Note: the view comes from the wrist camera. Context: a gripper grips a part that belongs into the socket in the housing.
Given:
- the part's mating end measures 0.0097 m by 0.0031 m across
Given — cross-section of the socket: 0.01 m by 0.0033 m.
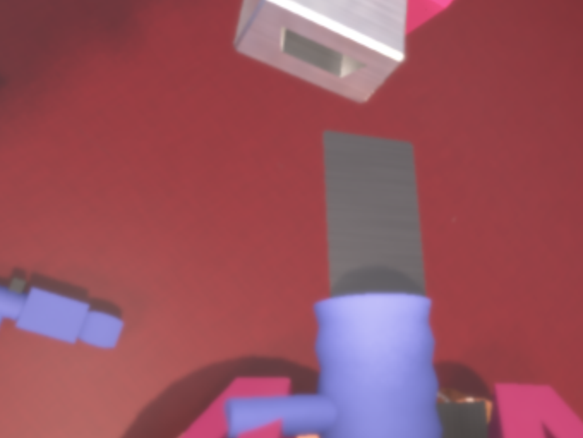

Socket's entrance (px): (318, 55)
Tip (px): (362, 142)
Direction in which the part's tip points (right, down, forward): [-0.06, -0.95, 0.31]
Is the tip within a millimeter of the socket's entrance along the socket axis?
No
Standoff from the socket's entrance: 9.4 mm
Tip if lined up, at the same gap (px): (309, 127)
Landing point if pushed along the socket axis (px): (368, 70)
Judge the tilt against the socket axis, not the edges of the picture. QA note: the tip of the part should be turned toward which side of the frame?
Right
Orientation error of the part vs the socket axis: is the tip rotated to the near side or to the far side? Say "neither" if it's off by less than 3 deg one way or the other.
Near side
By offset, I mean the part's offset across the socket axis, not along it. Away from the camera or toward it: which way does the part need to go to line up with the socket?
toward
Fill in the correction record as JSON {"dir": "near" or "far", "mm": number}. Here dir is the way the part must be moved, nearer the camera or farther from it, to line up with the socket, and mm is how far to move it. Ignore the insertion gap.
{"dir": "near", "mm": 1.4}
